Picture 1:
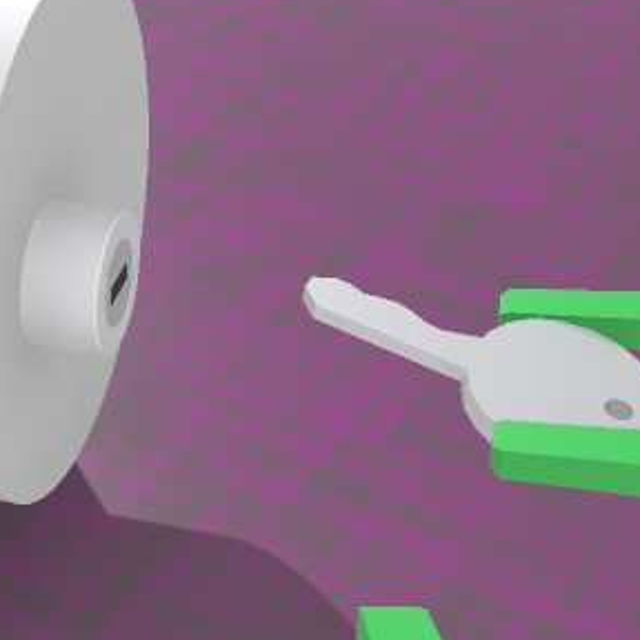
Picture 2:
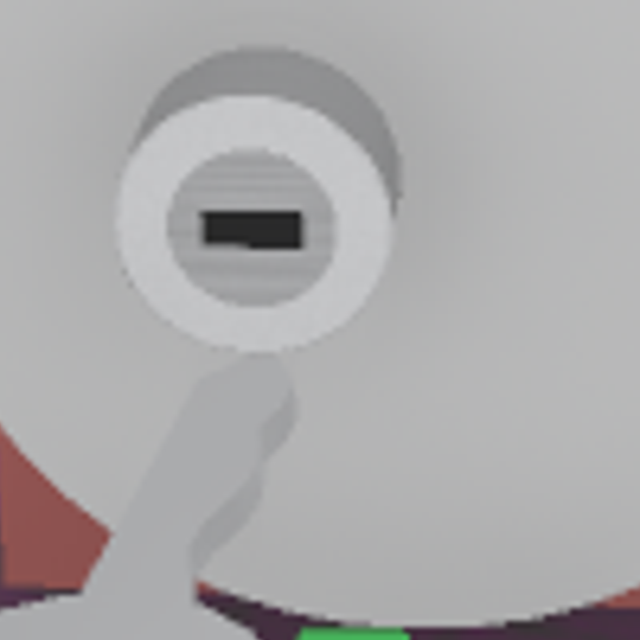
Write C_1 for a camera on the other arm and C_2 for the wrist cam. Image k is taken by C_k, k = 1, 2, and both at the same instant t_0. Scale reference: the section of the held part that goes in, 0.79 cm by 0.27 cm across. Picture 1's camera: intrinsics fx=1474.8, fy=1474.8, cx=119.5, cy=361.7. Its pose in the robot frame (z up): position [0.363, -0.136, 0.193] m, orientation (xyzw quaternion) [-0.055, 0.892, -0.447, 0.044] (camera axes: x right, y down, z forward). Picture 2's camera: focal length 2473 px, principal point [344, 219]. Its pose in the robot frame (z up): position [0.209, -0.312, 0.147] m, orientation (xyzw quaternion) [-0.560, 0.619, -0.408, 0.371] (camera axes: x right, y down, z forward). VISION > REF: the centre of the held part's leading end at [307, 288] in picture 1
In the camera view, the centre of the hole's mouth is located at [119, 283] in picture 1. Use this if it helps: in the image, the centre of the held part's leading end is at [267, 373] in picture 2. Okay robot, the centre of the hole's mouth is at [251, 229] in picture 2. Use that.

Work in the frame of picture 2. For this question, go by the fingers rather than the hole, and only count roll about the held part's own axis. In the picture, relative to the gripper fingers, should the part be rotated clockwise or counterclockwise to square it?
It should be rotated clockwise.

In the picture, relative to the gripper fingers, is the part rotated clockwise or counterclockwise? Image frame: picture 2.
It's rotated counterclockwise.

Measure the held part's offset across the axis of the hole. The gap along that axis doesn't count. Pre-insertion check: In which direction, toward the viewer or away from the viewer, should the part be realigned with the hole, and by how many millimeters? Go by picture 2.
Away from the viewer, 2.2 mm

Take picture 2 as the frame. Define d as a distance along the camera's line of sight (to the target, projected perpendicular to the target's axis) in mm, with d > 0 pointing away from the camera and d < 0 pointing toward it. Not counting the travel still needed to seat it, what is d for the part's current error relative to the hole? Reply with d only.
-2.2

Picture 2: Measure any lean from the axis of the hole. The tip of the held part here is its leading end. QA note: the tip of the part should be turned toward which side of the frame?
Left

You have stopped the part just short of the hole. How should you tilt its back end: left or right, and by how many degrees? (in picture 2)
Right, 9°

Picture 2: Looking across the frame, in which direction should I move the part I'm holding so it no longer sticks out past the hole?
To the left.

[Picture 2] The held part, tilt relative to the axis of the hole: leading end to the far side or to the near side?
Near side
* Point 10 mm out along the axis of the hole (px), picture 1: [181, 292]
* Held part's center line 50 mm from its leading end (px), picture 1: [630, 425]
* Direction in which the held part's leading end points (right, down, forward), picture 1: [-0.86, -0.40, 0.31]
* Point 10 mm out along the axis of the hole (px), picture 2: [238, 281]
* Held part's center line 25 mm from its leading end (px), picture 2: [148, 604]
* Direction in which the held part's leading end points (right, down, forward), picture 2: [0.27, -0.52, 0.81]
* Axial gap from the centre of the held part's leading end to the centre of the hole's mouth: 0.0284 m
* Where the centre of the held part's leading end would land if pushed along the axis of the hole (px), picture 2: [300, 215]
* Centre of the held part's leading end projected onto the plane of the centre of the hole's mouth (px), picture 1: [126, 262]

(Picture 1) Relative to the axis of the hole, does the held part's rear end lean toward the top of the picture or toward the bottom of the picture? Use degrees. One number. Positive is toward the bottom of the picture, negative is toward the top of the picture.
15
